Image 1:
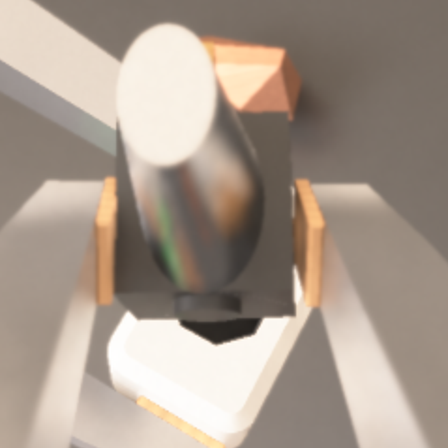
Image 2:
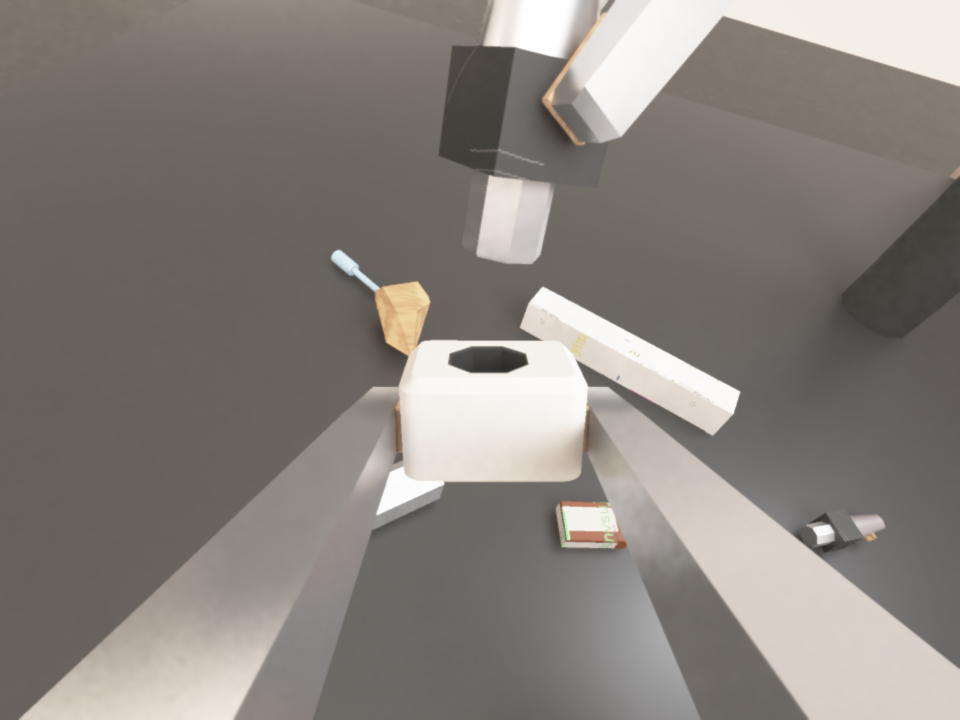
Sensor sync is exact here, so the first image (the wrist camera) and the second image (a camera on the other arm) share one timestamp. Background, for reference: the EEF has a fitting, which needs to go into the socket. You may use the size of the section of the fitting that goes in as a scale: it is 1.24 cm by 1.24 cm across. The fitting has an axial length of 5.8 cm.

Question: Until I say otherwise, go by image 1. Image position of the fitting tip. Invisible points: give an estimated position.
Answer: [223, 263]
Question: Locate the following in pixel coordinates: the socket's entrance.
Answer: [221, 293]
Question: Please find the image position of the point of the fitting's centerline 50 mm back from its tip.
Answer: [178, 128]
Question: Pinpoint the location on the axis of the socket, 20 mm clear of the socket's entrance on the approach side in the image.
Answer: [232, 247]
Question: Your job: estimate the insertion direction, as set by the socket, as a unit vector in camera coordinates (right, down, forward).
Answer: [-0.06, 0.43, 0.90]
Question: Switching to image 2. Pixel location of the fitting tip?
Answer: [500, 252]
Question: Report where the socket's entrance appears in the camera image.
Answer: [488, 358]
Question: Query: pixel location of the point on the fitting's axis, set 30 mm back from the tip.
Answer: [537, 51]
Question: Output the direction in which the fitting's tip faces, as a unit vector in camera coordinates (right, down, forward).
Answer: [-0.16, 0.89, 0.42]
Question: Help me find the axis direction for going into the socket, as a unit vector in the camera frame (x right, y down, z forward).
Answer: [0.00, 0.94, 0.35]
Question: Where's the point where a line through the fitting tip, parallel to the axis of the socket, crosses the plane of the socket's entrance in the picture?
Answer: [499, 358]
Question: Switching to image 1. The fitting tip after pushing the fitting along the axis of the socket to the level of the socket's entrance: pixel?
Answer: [214, 305]
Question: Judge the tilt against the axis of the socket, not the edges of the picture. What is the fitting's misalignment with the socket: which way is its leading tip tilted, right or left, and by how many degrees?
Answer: Right, 7 degrees
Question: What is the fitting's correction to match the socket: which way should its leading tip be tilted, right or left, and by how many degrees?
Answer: Left, 7 degrees
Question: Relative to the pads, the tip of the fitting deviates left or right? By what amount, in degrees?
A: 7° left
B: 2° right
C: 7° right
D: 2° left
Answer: C
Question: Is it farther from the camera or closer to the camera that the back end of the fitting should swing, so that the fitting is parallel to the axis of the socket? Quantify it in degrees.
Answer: farther, 8°
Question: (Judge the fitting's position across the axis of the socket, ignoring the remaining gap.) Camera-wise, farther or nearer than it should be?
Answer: Nearer
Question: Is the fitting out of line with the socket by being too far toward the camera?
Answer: Yes
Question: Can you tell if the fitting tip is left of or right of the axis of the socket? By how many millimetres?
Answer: left, 1 mm
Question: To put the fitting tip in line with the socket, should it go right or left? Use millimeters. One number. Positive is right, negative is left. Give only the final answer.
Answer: 1
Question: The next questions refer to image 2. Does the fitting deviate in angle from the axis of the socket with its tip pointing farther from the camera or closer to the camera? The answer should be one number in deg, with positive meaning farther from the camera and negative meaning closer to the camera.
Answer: 4
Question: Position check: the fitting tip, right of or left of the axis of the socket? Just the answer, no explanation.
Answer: right
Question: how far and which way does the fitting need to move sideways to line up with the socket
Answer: 2 mm left
